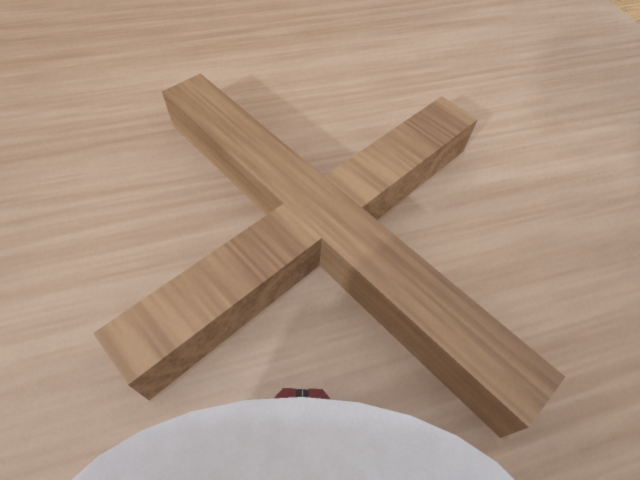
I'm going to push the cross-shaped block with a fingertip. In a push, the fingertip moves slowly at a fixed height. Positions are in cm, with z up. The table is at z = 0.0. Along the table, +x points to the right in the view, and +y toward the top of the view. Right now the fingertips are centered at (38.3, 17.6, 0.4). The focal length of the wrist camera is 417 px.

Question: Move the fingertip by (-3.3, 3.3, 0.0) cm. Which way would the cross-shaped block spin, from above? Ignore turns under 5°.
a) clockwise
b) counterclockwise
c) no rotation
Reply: a

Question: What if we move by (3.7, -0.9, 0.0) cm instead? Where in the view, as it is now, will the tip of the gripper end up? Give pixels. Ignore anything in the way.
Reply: (446, 433)

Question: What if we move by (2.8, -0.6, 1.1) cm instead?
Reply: (419, 412)

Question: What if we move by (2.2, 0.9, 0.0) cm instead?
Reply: (383, 362)

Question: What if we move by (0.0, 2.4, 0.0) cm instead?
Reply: (305, 311)

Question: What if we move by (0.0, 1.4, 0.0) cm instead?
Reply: (303, 345)
